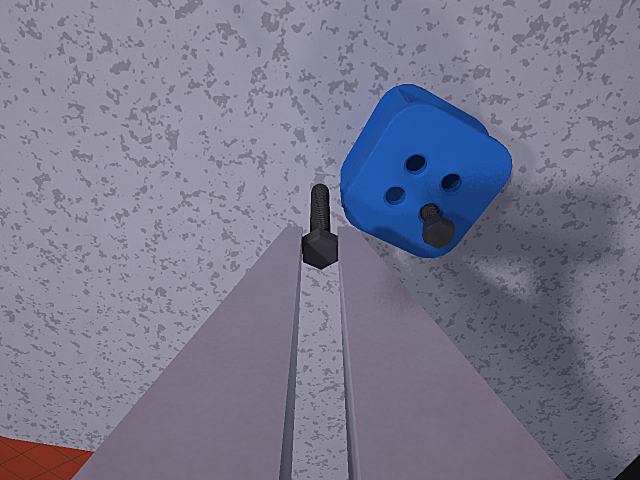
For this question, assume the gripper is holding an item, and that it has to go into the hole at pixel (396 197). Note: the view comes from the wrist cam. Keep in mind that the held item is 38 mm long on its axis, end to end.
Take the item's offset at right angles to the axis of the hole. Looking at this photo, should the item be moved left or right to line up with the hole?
It should be moved right.
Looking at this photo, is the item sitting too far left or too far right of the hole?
It's sitting too far left.
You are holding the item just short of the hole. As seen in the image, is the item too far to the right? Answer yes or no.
No
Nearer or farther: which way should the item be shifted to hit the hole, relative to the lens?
Farther
